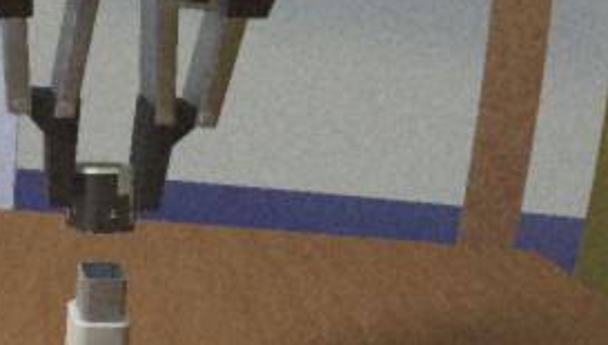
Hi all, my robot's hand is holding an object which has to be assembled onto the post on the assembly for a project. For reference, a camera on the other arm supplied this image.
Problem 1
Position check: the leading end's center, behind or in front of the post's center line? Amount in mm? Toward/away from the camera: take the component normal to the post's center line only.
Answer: Can't tell exactly from this view: probably between 2.0 mm in front and 9.0 mm behind. I'd look again from closer, or from another side.
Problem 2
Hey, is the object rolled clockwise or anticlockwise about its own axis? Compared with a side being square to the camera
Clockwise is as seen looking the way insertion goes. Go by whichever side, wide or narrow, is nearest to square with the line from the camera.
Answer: anticlockwise
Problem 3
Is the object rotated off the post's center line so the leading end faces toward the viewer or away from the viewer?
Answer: toward
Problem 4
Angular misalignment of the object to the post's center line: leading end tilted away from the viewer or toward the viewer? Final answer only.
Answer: toward
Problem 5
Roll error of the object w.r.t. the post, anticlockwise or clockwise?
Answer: anticlockwise
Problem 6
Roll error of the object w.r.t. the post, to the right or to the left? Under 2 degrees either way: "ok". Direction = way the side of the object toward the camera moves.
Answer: right
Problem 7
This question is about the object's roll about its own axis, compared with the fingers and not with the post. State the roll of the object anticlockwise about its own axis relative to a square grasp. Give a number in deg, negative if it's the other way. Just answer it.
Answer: 13
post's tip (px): (102, 270)
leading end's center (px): (99, 227)
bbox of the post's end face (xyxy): [77, 261, 128, 280]
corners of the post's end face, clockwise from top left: (77, 261), (118, 262), (128, 280), (85, 280)
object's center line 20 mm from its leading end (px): (100, 171)
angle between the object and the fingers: 10 degrees
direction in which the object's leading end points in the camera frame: [-0.02, 0.99, 0.17]
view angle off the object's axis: 80 degrees
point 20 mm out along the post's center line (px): (106, 217)
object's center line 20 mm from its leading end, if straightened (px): (103, 172)
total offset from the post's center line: 2.2 mm
